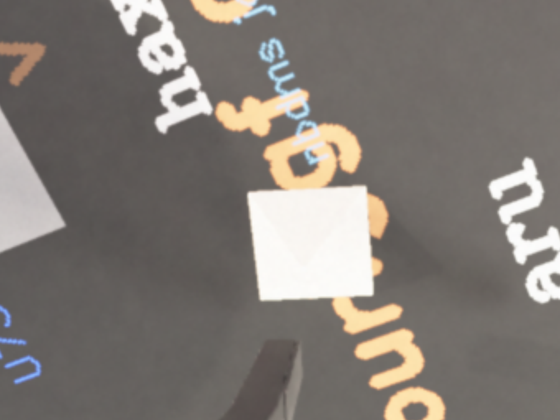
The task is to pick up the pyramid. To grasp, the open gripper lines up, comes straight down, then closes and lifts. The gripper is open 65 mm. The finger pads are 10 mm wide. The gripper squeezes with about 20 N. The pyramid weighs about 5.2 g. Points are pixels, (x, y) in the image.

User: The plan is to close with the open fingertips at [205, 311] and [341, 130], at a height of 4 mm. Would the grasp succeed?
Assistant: No
